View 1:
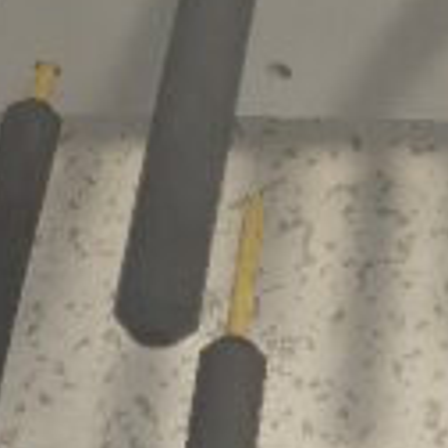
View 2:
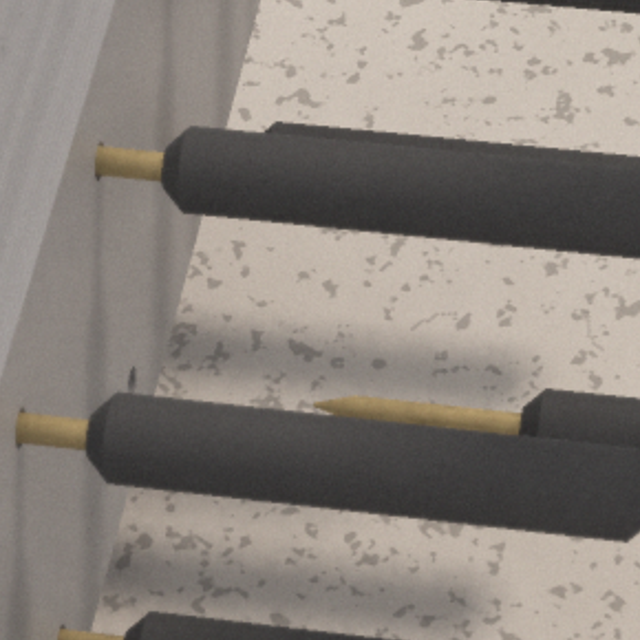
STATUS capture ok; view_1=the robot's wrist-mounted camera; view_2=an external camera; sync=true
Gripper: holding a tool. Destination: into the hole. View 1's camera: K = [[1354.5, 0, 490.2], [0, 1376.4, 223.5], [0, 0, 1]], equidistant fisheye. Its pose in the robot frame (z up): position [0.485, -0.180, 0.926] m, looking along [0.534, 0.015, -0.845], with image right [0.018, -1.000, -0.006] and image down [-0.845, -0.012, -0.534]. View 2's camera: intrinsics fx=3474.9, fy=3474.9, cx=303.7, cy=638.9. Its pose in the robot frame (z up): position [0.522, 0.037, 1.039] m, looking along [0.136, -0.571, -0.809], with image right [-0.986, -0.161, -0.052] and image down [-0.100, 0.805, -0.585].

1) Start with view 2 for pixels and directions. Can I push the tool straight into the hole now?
Yes. It's lined up and straight, so slide it straight in.

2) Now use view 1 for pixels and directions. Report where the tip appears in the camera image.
(257, 190)

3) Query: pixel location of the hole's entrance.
(277, 71)

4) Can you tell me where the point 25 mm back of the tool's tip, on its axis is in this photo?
(226, 404)

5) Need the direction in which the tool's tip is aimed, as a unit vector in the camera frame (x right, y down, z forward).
[0.04, -0.84, 0.53]

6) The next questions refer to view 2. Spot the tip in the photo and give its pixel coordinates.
(313, 404)

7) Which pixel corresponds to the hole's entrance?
(131, 384)

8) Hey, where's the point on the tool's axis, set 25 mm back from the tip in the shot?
(599, 435)

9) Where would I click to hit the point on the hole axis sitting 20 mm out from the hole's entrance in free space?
(356, 409)

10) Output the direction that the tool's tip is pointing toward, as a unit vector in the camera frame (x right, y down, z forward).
[-0.98, -0.12, 0.15]

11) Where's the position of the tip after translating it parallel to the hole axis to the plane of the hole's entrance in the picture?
(131, 384)

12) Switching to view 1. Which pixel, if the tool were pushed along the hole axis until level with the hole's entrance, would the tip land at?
(276, 71)
